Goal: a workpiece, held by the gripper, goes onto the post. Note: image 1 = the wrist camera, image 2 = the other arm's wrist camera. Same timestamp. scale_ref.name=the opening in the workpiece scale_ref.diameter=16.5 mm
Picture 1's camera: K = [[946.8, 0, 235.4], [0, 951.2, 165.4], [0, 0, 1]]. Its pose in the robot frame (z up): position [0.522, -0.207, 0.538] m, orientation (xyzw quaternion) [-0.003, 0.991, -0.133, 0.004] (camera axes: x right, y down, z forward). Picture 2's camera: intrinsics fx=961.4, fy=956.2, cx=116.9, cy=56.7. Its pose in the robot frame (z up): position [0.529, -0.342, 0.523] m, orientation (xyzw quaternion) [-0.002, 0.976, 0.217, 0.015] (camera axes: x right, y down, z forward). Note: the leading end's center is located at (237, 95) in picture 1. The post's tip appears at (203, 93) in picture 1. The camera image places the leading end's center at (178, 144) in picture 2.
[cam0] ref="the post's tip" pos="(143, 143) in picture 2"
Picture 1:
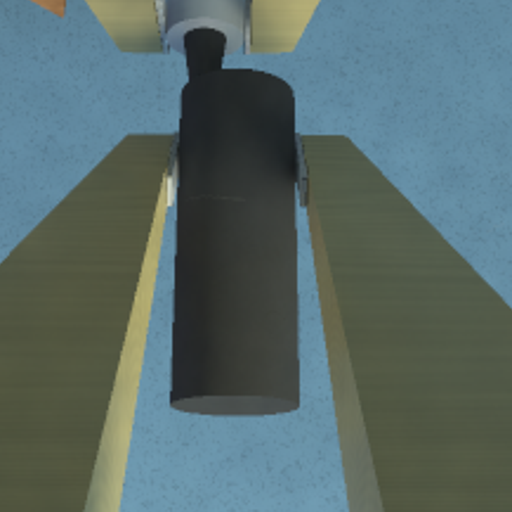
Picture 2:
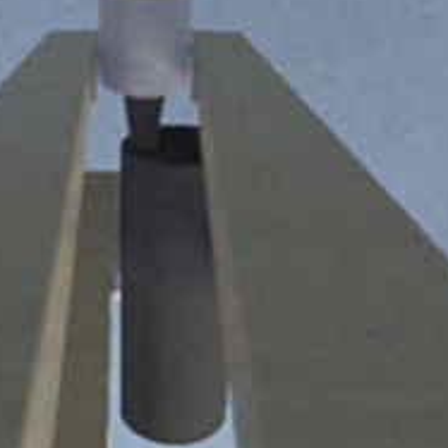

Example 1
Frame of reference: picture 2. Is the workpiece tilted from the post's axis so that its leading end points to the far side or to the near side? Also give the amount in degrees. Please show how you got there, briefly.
Leading end at (178, 144)
50 mm back along its center line: (173, 399)
If it were straight, that would be at (173, 399)
The difference has a component of 0.0 px to the far side
At about 3.51 px/mm, that's 0.0 / 3.51 = 0.0 mm
Its tail end leans asin(0.0 / 50) = 0° that way
Answer: 0 deg

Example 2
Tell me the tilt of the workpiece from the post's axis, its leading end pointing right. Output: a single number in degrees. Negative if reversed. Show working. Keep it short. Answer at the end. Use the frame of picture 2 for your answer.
Leading end at (178, 144)
50 mm back along its center line: (173, 399)
If it were straight, that would be at (173, 399)
The difference has a component of 0.0 px right
At about 5.55 px/mm, that's 0.0 / 5.55 = 0.0 mm
Its tail end leans asin(0.0 / 50) = 0° that way
Answer: 0

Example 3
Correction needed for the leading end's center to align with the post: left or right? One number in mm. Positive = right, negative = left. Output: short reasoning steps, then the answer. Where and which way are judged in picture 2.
Leading end at (178, 144), post at (143, 143)
Gap along the axis ≈ 0.1 mm
Pushed straight on, it lands at (178, 143)
Its miss has a component of 35.1 px right
Scale that way ≈ 6.07 px/mm
Offset = 35.1 / 6.07 = 5.8 mm
Answer: -5.8

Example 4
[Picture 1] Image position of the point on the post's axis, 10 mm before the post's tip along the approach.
(202, 147)

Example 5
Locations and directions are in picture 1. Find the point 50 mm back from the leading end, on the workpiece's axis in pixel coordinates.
(235, 392)

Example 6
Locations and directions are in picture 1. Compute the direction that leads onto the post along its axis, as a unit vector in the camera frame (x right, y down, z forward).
[0.01, -0.92, 0.39]

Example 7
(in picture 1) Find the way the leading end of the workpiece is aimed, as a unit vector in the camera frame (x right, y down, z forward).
[0.01, -0.92, 0.39]

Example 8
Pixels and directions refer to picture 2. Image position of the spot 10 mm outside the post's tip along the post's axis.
(143, 198)

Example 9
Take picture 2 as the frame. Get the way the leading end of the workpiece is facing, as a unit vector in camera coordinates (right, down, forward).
[0.00, -0.96, -0.30]

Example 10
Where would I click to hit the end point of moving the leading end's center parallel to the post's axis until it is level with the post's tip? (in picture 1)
(237, 94)
